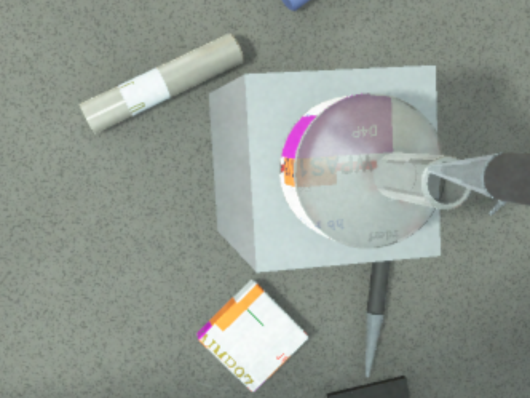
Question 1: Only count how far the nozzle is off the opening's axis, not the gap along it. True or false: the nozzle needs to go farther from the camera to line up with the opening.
True
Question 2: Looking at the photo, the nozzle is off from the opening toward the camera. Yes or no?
Yes
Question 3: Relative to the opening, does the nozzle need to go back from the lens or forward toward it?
Back from the lens, 5.2 mm.
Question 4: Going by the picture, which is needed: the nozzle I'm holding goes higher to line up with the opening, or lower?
lower
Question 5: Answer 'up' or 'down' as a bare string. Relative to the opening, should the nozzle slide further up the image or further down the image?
down
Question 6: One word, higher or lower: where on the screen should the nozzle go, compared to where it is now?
lower
